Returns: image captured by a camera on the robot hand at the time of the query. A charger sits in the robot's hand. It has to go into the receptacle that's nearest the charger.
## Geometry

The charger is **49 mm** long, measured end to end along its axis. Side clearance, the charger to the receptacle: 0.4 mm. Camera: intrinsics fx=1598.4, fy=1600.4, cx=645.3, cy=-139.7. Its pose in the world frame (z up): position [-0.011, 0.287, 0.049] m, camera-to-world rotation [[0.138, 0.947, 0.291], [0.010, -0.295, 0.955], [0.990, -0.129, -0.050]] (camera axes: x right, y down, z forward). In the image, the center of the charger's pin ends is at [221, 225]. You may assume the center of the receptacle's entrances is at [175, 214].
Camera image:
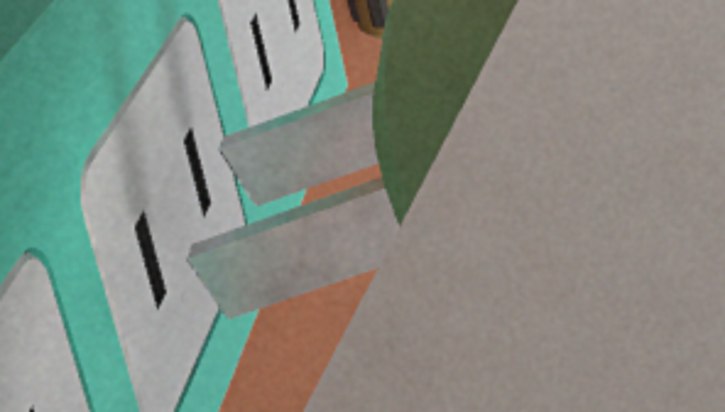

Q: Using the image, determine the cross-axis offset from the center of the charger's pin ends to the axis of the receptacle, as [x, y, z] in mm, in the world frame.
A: [-0.7, 1.5, 0.0]

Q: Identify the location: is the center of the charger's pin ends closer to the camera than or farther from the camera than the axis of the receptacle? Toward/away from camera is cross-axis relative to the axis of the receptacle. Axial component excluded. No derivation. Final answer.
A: closer

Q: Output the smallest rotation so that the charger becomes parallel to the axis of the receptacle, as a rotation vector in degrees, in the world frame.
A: [0, 14, 0]

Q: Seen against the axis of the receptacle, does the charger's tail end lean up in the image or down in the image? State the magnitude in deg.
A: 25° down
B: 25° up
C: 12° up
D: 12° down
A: C

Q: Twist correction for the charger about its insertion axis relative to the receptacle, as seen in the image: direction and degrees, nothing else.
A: clockwise 9°

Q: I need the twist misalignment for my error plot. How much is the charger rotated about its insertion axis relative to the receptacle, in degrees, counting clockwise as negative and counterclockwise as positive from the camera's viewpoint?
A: 9°

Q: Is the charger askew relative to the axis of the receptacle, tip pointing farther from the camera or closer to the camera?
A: farther

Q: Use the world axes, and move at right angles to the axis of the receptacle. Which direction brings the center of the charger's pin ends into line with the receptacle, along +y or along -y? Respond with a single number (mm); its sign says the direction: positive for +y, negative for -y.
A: 2

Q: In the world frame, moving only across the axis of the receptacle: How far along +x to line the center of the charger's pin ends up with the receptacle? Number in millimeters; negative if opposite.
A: -1

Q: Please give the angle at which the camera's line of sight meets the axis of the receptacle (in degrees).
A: 70°

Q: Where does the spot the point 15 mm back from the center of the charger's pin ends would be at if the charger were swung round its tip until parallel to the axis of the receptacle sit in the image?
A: [415, 202]

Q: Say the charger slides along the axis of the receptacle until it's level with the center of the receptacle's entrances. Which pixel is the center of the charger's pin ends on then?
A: [171, 232]
